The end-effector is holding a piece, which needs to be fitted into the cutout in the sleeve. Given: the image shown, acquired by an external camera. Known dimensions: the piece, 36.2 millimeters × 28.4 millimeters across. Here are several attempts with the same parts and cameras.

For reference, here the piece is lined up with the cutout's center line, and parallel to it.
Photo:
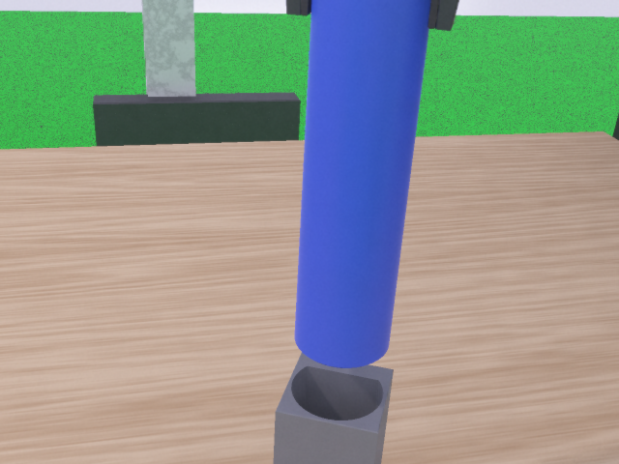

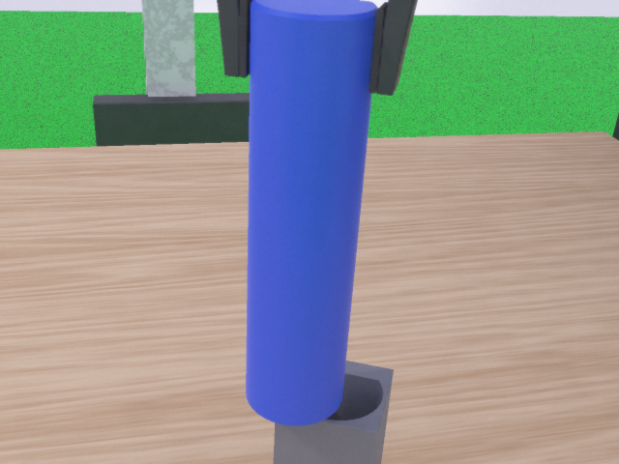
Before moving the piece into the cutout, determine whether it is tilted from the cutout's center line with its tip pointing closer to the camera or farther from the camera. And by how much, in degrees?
Farther, 1°
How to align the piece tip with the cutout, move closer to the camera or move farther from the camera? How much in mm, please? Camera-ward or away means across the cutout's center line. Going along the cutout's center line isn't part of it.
Farther, 14.7 mm
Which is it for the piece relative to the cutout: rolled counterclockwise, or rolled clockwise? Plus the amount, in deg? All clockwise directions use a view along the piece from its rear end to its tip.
0°
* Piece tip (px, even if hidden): [294, 394]

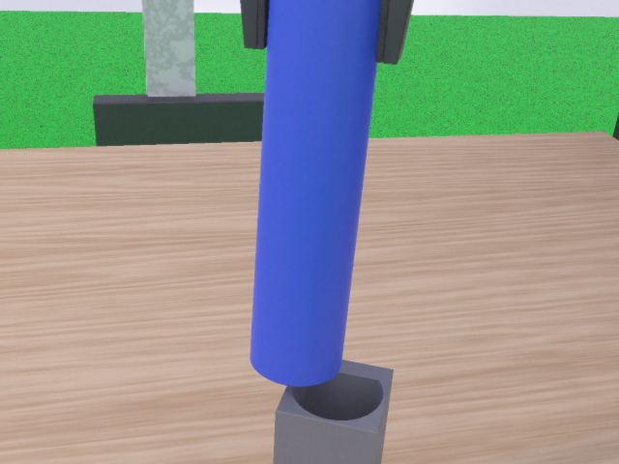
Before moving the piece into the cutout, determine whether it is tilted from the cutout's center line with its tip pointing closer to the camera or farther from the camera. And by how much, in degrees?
Closer, 3°
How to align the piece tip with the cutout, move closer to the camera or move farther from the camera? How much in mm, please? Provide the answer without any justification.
Closer, 2.1 mm
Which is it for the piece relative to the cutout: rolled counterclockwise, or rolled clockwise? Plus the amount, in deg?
0°
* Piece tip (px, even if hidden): [295, 360]

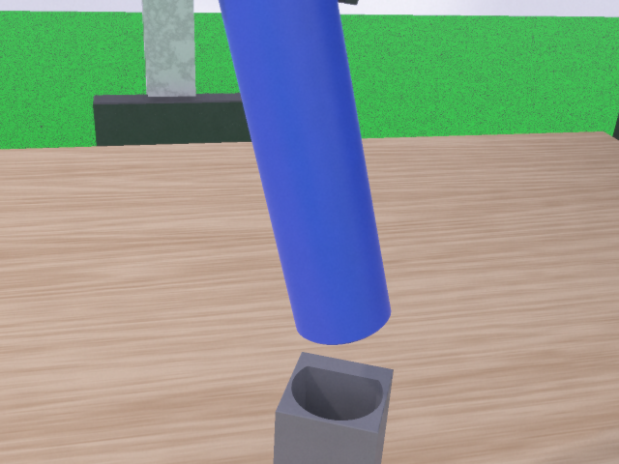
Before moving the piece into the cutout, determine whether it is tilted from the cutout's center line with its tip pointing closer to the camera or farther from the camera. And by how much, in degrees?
Closer, 2°
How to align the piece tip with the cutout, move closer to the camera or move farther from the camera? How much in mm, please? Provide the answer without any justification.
Farther, 0.2 mm
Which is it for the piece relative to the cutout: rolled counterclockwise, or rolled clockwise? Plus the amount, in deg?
Clockwise, 1°
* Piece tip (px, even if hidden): [343, 319]

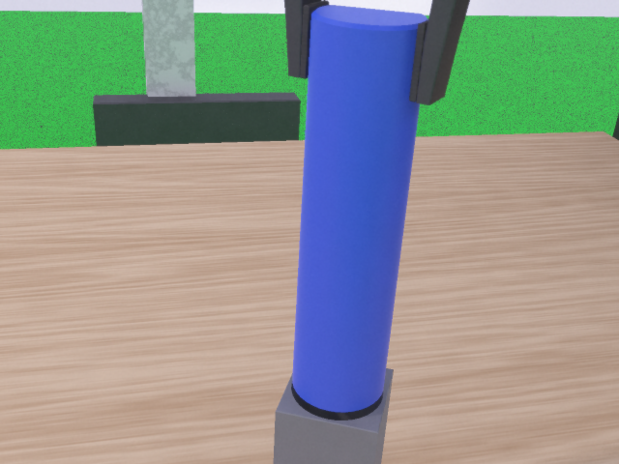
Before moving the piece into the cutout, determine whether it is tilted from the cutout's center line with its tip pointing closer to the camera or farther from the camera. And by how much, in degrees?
0°
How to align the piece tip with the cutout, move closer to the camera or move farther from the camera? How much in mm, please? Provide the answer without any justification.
Closer, 0.2 mm
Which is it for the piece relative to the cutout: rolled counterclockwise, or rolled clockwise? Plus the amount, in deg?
0°
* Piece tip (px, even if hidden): [337, 383]

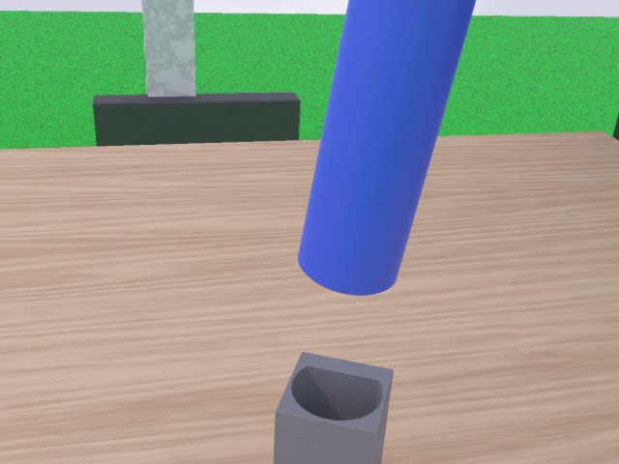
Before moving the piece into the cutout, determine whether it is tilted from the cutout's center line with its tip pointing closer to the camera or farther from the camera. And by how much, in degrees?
Farther, 2°
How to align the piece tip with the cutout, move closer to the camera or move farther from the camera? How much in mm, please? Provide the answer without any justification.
Farther, 3.0 mm
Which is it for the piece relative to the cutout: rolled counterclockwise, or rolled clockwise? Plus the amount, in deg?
Clockwise, 26°
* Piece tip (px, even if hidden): [346, 267]

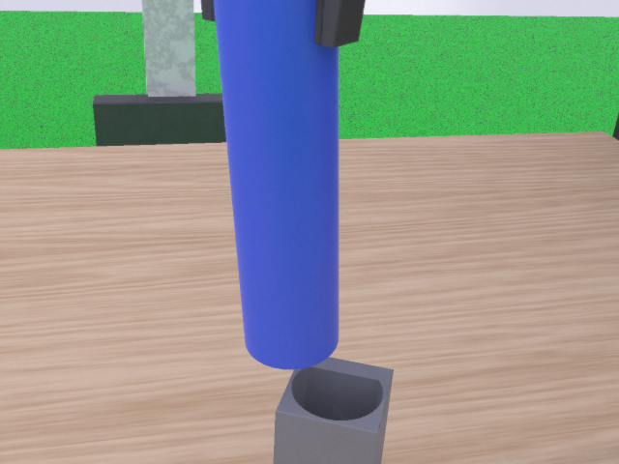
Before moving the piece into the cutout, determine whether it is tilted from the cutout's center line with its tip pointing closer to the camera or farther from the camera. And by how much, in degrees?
Farther, 5°
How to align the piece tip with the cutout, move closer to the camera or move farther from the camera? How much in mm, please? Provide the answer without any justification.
Closer, 1.8 mm
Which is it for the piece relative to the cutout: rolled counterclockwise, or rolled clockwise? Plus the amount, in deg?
Counterclockwise, 2°
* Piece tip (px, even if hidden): [291, 339]
